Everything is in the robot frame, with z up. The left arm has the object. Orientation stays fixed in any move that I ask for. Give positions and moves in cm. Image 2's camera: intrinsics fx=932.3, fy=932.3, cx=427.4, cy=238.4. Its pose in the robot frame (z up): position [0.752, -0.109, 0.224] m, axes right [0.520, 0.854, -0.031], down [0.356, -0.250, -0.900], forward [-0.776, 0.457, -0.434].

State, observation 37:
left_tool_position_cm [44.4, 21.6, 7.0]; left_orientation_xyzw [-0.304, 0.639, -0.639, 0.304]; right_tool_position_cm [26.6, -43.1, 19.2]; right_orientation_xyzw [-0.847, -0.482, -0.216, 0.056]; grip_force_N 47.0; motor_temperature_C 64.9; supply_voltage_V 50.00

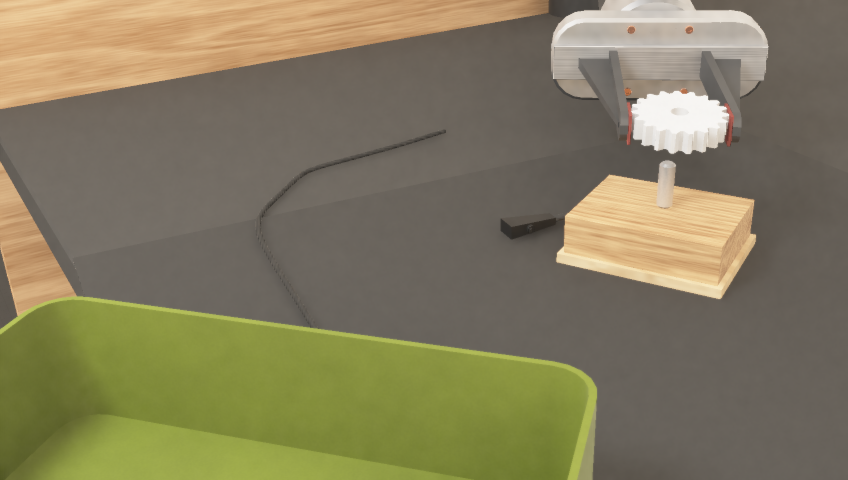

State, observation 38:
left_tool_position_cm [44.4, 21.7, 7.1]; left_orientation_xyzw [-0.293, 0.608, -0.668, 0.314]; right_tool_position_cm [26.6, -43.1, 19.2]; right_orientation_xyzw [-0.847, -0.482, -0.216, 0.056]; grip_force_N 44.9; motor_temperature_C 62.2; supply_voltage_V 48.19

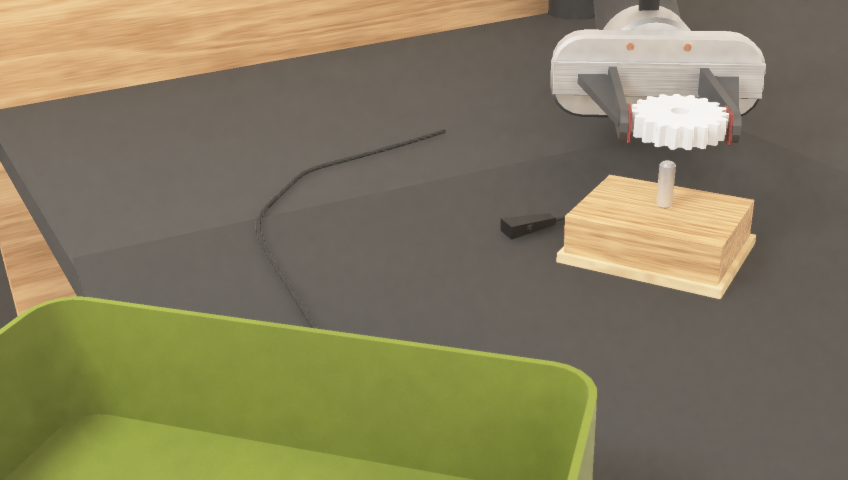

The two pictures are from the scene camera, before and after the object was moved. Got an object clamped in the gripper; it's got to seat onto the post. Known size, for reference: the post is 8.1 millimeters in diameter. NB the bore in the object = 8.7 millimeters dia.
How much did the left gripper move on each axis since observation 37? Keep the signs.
[0.0, 0.1, 0.1]

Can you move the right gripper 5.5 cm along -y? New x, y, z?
[26.6, -48.6, 19.2]
